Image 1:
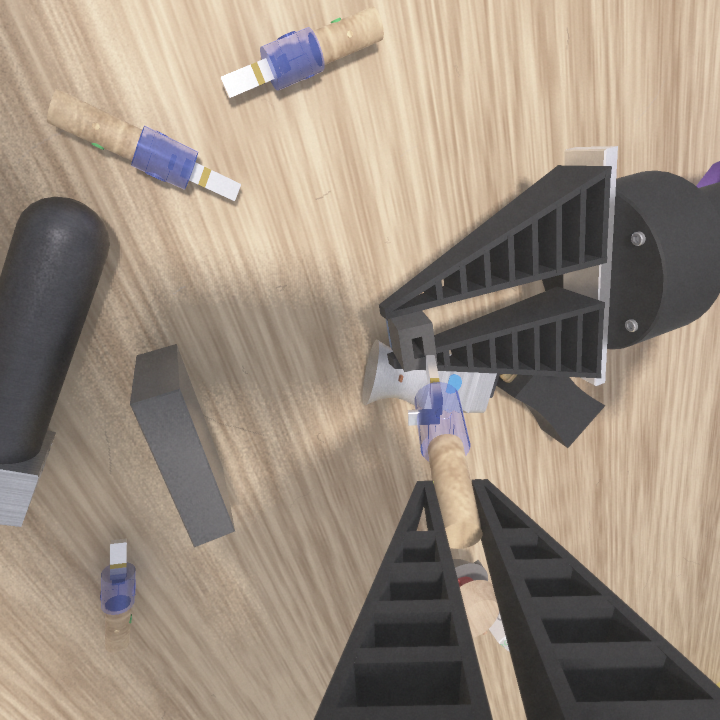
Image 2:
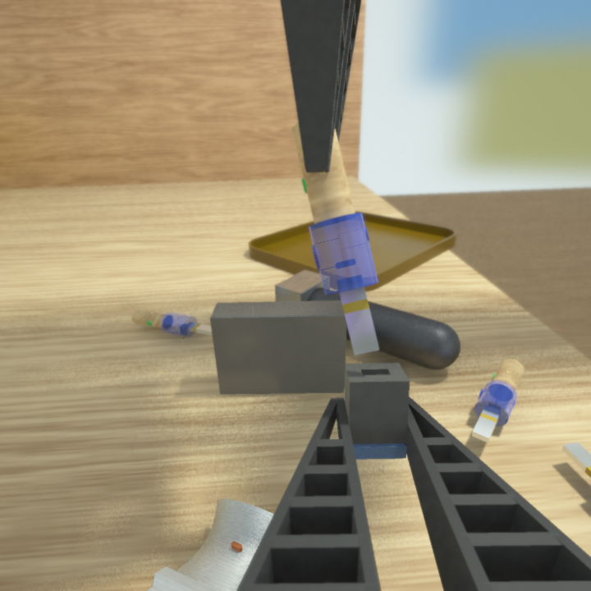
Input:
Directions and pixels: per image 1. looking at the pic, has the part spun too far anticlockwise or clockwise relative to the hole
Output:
clockwise
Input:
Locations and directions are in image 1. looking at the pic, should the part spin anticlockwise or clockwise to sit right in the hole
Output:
anticlockwise
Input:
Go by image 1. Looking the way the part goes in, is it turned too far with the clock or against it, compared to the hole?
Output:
With it
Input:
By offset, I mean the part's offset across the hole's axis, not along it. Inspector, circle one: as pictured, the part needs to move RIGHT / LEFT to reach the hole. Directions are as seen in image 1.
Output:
Left
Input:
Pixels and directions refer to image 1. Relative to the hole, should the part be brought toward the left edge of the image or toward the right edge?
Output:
It should be brought toward the left edge.
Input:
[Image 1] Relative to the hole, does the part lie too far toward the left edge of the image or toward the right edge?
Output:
It lies too far toward the right edge.
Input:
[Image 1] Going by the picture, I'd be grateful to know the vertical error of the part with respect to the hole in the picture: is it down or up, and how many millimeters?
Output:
Down, 2.5 mm
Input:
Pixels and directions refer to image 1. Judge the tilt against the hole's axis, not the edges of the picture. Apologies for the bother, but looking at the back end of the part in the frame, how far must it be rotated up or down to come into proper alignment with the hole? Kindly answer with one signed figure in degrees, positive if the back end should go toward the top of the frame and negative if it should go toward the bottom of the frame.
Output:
+14.4°
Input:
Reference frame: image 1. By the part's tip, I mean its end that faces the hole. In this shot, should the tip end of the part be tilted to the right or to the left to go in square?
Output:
It should be tilted to the left.
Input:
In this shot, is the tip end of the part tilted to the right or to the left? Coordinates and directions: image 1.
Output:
It's tilted to the right.
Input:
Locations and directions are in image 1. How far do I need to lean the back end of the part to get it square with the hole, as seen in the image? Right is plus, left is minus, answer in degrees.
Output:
8.7°
